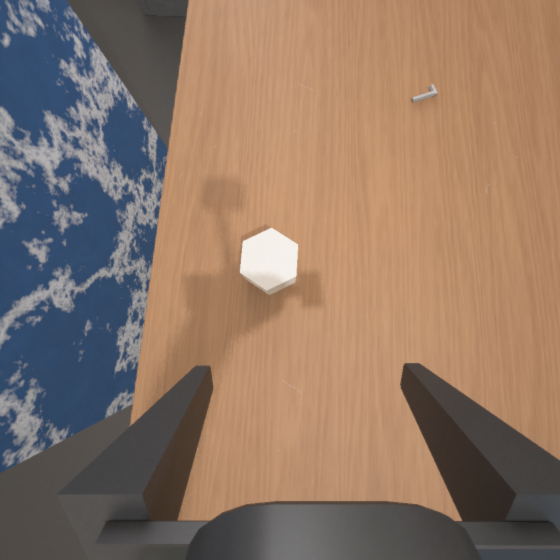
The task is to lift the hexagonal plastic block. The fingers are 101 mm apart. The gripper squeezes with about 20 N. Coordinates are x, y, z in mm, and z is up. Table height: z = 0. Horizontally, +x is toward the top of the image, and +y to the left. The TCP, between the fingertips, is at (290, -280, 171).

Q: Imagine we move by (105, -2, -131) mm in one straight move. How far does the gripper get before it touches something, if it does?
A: About 159 mm

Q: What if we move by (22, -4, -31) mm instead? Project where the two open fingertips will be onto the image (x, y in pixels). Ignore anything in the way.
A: (231, 332) and (384, 330)

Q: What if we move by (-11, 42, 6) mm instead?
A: (127, 400) and (324, 399)

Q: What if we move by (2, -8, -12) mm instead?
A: (231, 368) and (407, 366)

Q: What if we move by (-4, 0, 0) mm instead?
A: (211, 383) and (402, 382)

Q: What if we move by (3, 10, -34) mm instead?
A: (212, 361) and (364, 359)

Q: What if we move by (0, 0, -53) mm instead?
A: (232, 362) and (370, 360)

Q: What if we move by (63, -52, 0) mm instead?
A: (307, 261) and (486, 257)

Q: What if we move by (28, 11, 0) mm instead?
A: (194, 324) and (378, 321)
